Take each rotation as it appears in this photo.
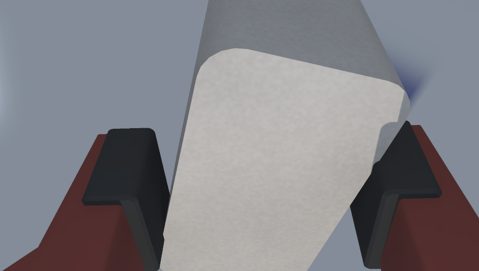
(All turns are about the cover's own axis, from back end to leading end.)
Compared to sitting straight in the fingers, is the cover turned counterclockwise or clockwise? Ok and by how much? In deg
Clockwise, 17°
